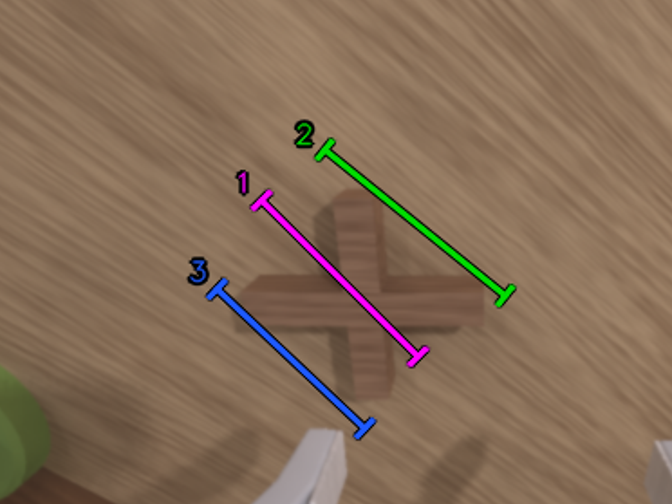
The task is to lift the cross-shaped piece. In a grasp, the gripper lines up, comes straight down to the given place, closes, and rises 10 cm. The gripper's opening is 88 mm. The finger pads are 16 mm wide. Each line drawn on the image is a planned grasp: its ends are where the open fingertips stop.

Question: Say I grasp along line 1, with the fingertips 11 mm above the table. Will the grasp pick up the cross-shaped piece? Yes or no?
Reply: Yes
